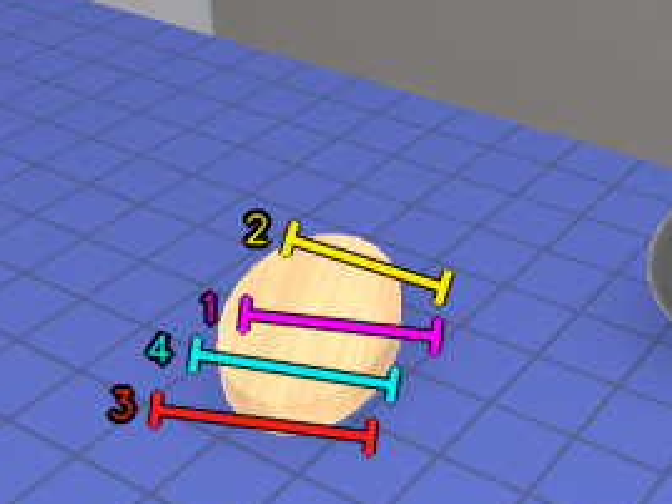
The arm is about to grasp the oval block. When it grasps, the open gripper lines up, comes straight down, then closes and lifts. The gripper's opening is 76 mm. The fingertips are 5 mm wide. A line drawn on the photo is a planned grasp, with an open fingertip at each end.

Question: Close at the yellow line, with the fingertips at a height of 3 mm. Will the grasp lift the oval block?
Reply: No.
